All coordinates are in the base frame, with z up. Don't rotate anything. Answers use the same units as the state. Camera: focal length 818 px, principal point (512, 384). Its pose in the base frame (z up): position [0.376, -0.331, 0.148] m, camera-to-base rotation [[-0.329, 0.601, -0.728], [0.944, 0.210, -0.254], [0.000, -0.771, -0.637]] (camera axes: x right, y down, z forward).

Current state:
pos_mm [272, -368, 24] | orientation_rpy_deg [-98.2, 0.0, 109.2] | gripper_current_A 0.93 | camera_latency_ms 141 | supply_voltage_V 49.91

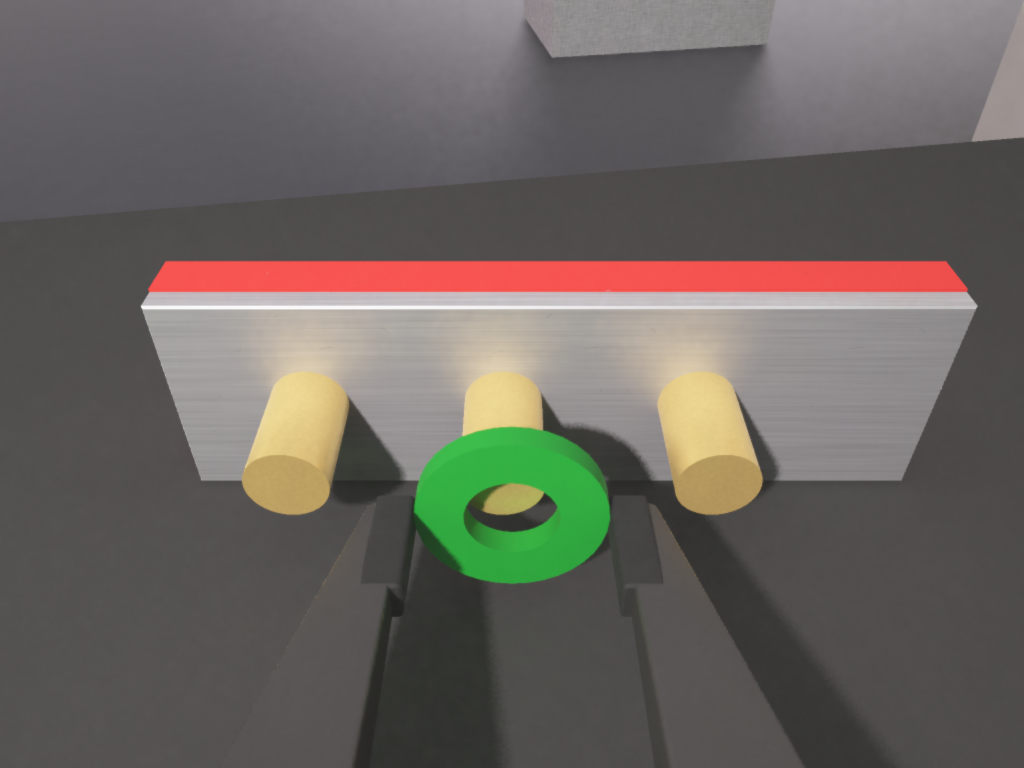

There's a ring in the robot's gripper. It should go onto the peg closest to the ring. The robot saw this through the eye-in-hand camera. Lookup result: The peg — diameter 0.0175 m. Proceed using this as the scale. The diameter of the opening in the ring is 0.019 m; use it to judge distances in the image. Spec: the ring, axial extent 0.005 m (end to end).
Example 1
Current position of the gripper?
[272, -368, 24]
